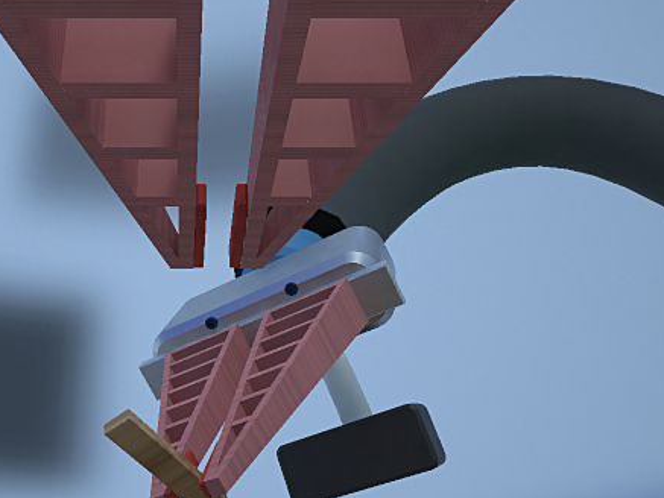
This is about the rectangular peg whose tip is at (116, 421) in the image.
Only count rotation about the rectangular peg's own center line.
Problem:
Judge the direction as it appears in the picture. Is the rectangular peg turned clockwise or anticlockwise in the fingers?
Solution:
Anticlockwise
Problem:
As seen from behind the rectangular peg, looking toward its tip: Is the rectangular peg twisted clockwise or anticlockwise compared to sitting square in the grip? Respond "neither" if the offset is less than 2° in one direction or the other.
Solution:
Clockwise
